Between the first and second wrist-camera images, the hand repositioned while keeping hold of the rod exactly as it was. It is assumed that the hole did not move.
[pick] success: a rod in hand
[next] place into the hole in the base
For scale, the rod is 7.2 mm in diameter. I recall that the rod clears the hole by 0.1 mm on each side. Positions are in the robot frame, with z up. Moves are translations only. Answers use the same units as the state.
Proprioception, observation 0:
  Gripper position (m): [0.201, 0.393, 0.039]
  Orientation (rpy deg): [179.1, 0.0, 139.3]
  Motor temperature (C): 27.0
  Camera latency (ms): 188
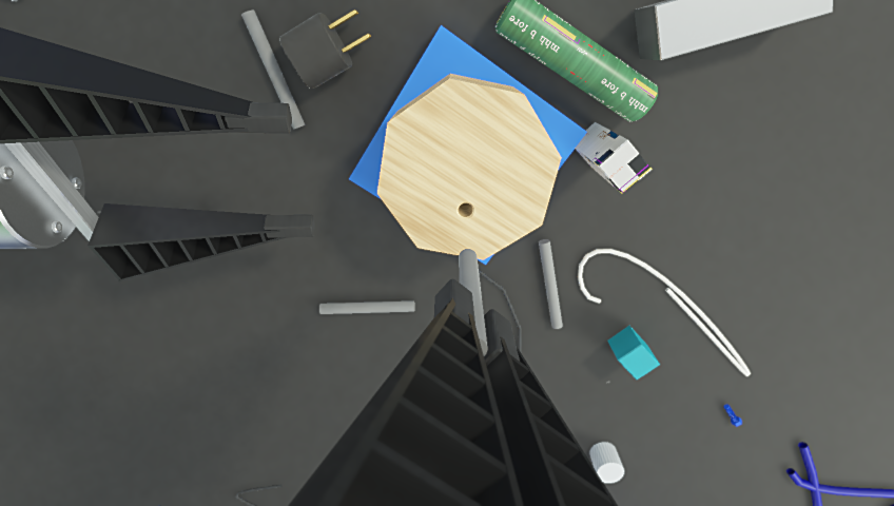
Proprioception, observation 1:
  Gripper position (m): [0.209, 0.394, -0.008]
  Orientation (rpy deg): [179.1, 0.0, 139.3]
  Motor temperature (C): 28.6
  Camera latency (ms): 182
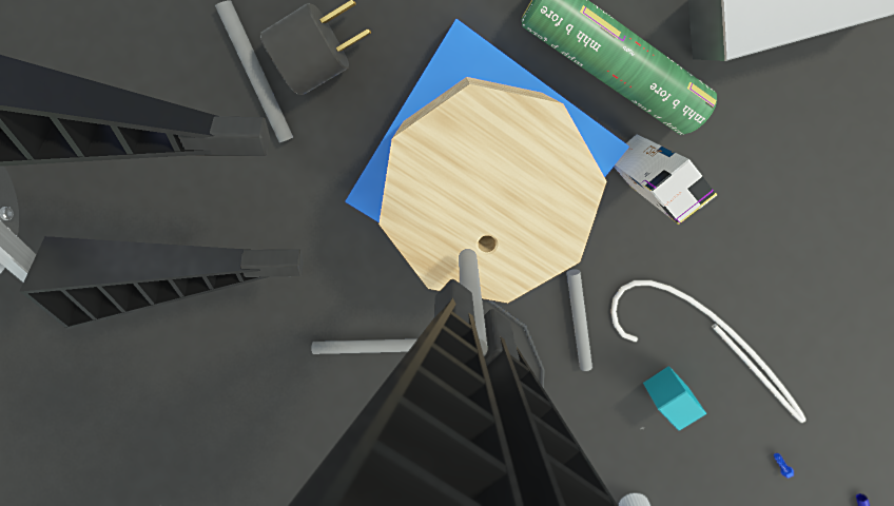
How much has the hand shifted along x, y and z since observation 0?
[0.008, 0.001, -0.047]
